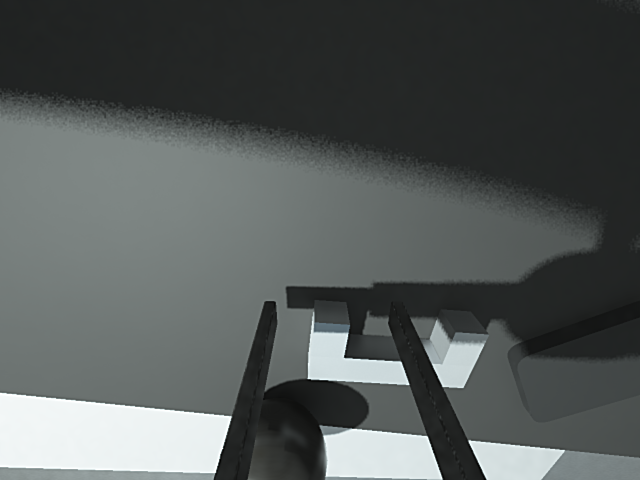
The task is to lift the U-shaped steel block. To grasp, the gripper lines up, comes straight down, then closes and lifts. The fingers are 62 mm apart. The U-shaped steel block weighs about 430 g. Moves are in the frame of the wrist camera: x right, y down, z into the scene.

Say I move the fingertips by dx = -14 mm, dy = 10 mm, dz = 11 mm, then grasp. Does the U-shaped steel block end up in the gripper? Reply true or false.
true
